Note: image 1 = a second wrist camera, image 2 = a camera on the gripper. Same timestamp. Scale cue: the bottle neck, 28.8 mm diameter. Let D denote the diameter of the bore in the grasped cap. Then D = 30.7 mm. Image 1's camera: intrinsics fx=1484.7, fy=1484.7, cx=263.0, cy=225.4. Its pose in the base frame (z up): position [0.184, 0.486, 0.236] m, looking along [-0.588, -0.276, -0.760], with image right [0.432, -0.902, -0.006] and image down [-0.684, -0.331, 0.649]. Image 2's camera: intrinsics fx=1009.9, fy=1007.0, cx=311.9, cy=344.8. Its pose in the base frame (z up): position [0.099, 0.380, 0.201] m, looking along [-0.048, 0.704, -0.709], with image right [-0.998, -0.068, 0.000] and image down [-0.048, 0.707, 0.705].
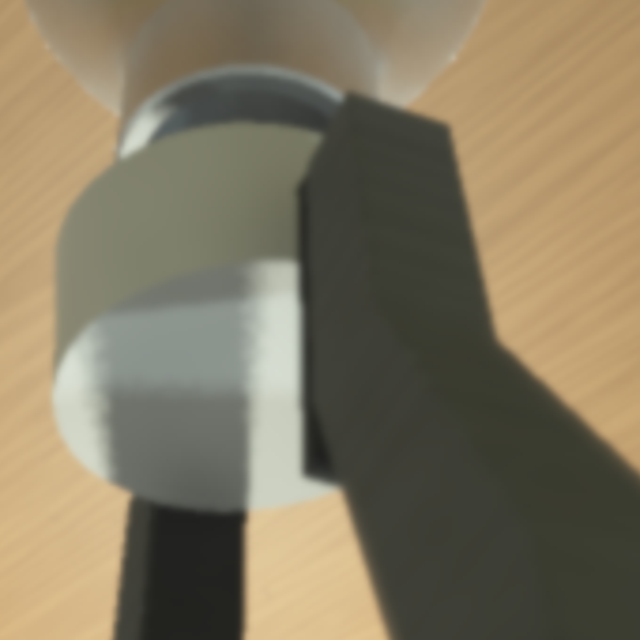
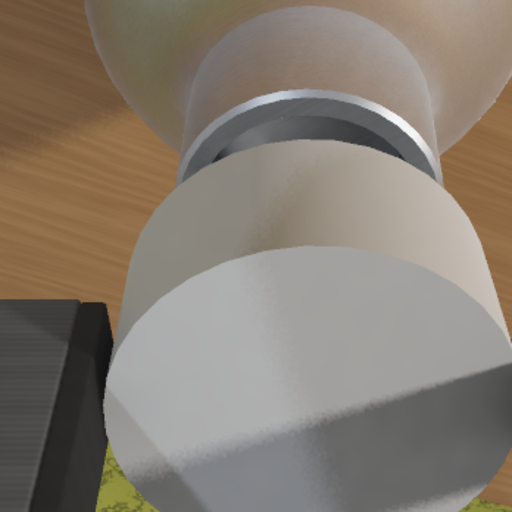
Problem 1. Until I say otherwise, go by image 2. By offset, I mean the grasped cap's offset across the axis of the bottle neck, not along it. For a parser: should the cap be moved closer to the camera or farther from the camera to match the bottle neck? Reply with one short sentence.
It should be moved closer to the camera.
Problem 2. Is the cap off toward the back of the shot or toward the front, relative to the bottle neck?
Toward the back
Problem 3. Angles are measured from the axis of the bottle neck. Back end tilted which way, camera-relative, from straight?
Toward the camera.
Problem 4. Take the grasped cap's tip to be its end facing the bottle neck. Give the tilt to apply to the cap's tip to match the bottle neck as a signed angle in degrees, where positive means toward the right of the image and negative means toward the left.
+2°
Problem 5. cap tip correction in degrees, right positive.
2
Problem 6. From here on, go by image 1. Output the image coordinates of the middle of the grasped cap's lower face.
(234, 257)
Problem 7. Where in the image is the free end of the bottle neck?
(249, 181)
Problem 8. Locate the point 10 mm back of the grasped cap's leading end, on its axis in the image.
(243, 333)
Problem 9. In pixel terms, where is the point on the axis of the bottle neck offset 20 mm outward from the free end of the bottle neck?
(246, 313)
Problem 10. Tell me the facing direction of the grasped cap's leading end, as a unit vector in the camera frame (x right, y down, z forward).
[-0.09, -0.70, 0.71]
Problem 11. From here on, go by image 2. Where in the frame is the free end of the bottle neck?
(309, 211)
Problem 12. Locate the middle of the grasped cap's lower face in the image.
(308, 301)
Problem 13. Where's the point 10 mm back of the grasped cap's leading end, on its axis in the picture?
(311, 364)
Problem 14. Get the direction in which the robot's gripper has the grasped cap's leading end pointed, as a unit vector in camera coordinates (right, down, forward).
[-0.03, -0.61, 0.79]
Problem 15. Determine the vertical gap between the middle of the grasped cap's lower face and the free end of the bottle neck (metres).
0.0126 m
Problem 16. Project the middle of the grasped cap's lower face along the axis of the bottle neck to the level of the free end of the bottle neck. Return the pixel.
(308, 221)
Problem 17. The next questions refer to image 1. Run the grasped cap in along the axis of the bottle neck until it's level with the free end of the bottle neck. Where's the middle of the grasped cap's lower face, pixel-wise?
(237, 176)
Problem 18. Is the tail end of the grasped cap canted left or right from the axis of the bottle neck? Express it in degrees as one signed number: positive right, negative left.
6
